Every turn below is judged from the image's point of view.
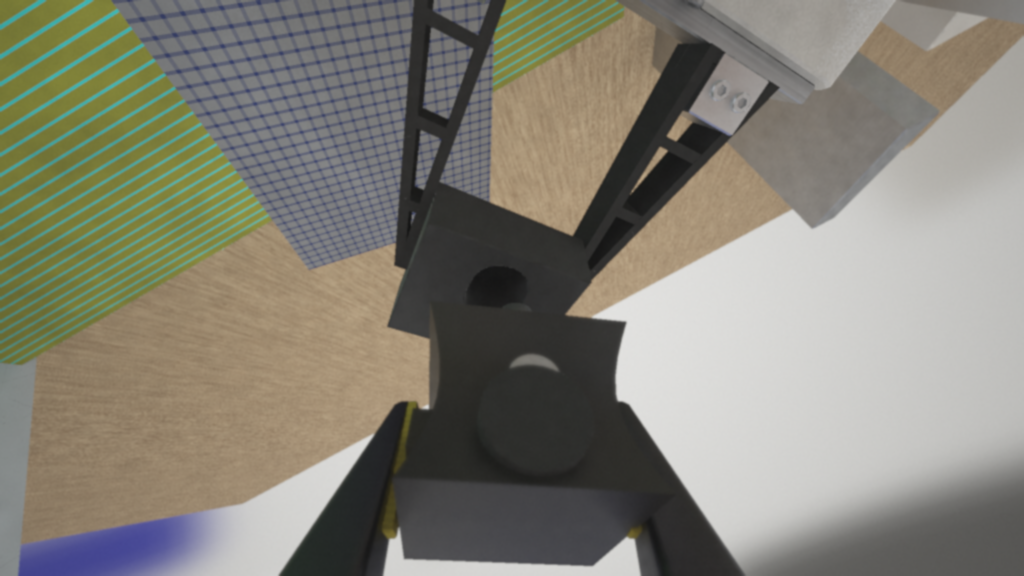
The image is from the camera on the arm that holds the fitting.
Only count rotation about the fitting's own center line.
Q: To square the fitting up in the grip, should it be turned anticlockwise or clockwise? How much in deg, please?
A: 9 degrees anticlockwise
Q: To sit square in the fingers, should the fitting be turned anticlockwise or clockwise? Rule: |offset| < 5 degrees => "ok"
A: anticlockwise
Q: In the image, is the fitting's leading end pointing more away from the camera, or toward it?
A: away
